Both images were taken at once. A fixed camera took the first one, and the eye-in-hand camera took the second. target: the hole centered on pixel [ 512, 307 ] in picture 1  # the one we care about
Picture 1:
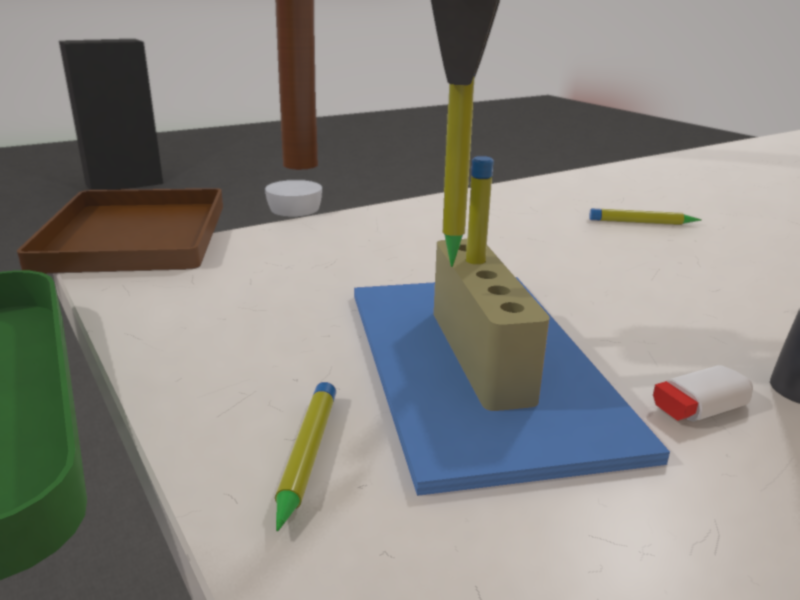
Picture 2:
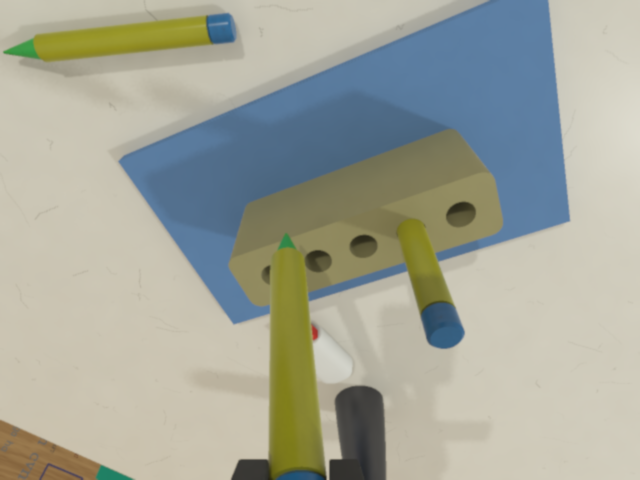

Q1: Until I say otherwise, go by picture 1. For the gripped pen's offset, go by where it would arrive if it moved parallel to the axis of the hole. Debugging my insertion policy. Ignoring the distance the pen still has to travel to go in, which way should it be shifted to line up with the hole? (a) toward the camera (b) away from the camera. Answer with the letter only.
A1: a
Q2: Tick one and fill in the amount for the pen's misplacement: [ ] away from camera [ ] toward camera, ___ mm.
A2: Away from camera, 9 mm
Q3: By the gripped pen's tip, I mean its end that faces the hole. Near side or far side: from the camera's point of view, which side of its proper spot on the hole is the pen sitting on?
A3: Far side
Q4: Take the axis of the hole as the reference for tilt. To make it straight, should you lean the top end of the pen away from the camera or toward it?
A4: toward
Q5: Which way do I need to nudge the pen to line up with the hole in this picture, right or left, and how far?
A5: Right, 30 mm
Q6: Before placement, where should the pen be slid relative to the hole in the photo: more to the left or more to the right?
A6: It should be slid more to the right.
